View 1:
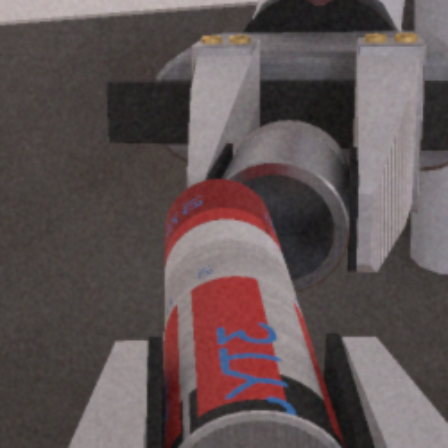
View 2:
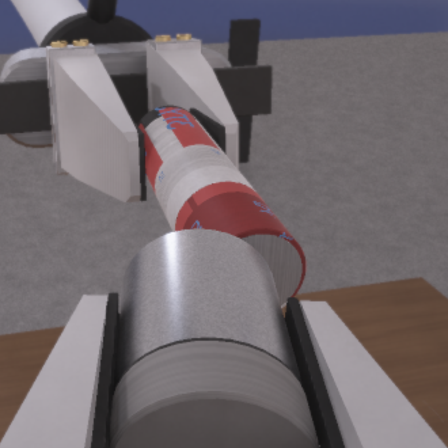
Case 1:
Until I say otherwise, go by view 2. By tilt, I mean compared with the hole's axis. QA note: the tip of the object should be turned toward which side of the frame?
Left
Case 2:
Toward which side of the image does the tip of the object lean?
Right
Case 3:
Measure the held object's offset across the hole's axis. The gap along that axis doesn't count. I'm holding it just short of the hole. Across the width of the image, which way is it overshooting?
To the right.
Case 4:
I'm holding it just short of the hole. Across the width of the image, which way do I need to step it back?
To the left.
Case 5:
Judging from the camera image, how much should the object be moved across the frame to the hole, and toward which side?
9.7 mm toward the left
